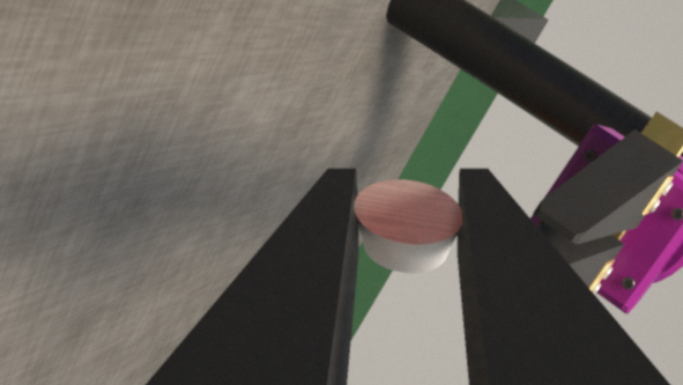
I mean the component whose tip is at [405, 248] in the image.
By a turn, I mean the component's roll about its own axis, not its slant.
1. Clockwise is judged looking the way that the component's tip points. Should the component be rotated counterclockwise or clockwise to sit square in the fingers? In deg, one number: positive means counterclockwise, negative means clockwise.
+9
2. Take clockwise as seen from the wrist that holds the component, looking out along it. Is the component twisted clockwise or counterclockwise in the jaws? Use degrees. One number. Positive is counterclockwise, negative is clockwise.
-9
